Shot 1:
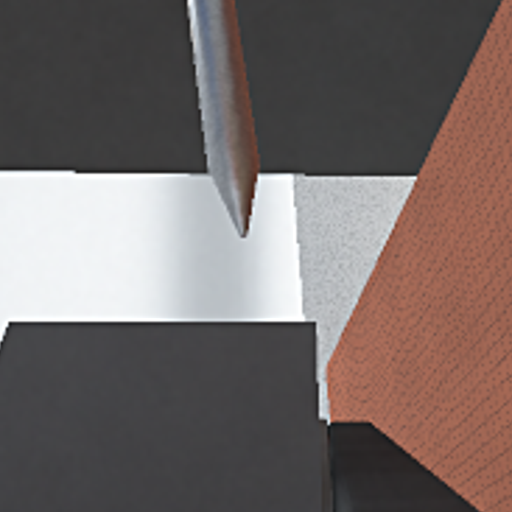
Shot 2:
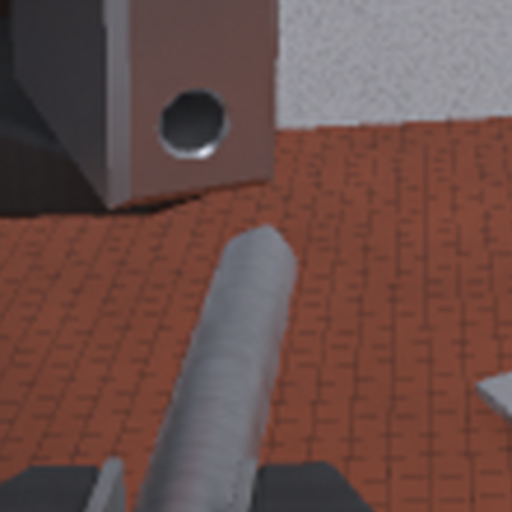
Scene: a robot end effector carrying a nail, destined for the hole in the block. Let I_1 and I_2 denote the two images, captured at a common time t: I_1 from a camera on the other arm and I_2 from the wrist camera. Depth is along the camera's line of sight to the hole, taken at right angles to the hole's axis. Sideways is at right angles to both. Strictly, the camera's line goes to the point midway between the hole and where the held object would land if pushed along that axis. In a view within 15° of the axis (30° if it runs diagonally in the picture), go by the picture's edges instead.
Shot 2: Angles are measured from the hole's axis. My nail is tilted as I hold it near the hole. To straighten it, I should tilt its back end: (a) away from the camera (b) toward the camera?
a
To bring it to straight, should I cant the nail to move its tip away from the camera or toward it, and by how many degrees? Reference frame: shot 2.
Tip toward the camera, 24°
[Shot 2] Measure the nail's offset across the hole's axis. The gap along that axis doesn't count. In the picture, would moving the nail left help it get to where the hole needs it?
No
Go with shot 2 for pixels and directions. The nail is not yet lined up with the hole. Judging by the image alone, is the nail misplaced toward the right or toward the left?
Toward the left
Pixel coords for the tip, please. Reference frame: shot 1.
(243, 235)
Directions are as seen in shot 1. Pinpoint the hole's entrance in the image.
(224, 374)
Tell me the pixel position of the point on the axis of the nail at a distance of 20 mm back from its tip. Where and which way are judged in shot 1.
(223, 91)
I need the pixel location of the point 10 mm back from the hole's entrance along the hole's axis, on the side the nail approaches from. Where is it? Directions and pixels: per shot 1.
(230, 306)
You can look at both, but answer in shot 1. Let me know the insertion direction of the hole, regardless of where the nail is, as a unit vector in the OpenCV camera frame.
[0.03, 0.58, -0.81]
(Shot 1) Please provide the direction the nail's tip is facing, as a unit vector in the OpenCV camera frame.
[0.17, 0.88, -0.44]
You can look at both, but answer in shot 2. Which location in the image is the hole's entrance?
(194, 123)
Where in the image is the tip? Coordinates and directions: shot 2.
(267, 230)
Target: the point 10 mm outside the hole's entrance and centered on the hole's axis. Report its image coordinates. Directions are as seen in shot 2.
(233, 166)
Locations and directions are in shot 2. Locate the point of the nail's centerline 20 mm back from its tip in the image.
(243, 321)
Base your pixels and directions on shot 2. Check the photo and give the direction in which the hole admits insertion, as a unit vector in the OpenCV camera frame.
[-0.50, -0.39, 0.78]
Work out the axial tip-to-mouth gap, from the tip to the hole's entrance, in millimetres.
21
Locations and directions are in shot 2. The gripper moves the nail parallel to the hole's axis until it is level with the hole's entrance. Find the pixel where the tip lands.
(182, 133)
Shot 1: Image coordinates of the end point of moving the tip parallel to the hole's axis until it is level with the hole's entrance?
(232, 365)
